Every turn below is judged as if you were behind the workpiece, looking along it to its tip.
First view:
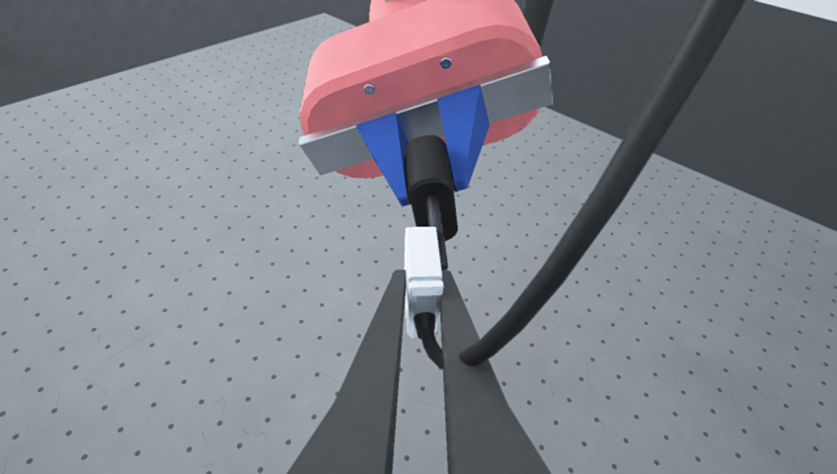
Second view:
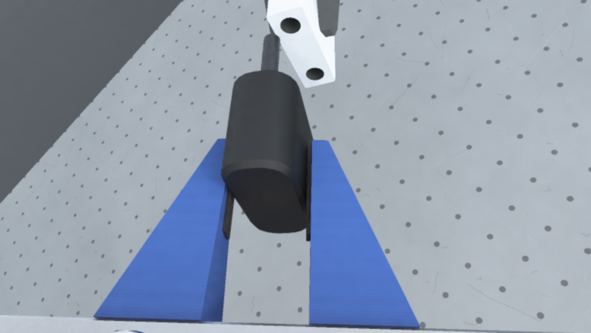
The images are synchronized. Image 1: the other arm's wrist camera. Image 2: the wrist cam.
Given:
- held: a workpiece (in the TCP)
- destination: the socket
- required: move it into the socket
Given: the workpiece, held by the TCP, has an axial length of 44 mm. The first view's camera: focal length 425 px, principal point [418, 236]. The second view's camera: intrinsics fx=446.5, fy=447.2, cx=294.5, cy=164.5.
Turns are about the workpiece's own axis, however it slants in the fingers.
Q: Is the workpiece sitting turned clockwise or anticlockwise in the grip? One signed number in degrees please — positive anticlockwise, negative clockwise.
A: 10
